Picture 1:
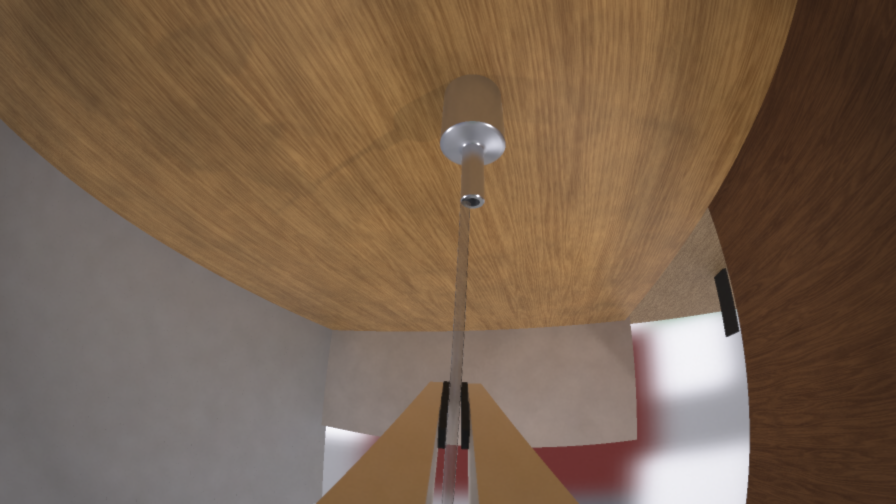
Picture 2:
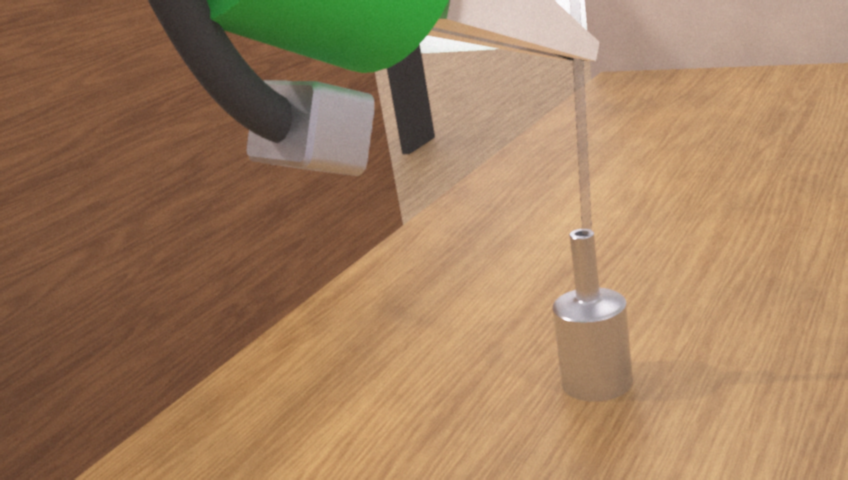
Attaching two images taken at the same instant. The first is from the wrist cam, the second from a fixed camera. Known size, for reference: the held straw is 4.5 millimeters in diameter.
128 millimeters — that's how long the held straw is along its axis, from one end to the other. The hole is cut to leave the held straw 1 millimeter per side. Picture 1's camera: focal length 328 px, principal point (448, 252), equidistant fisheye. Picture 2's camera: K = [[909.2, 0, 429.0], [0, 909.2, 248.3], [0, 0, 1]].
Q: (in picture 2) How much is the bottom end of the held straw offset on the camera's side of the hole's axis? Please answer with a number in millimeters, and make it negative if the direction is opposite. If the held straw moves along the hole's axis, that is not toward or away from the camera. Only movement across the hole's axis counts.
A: 2
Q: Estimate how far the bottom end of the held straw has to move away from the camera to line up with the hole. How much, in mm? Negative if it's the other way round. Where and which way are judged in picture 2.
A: 2
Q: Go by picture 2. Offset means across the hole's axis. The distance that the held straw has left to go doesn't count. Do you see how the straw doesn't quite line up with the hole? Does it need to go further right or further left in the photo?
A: It needs to go further left.
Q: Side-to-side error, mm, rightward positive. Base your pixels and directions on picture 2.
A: 2 mm
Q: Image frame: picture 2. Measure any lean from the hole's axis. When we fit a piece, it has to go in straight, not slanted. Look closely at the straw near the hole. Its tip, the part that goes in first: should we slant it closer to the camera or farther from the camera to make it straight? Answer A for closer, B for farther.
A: B
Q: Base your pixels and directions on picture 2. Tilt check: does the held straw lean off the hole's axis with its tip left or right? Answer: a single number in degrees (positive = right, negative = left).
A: -3
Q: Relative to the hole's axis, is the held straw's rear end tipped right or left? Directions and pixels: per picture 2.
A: right
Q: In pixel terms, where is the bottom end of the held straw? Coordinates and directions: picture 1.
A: (465, 203)
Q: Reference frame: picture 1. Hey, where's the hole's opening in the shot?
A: (472, 202)
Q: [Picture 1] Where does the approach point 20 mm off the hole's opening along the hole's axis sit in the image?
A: (472, 242)
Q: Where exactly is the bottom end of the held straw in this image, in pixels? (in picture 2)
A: (587, 232)
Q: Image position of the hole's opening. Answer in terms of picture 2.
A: (581, 233)
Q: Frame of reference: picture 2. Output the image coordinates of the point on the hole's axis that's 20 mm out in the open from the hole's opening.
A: (577, 190)
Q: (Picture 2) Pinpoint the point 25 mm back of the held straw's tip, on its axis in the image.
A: (584, 177)
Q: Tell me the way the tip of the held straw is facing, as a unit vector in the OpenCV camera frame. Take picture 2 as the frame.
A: [0.11, 0.92, 0.37]
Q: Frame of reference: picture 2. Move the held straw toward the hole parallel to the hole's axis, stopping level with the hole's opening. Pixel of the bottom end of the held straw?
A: (587, 234)
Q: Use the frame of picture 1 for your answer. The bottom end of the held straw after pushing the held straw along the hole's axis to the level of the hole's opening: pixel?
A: (465, 201)
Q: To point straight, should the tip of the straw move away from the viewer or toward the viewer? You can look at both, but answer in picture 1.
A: away
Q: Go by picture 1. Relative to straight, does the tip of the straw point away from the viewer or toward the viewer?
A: toward
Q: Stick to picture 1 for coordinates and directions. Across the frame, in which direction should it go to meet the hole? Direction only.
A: right
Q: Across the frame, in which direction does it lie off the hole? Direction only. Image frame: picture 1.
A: left
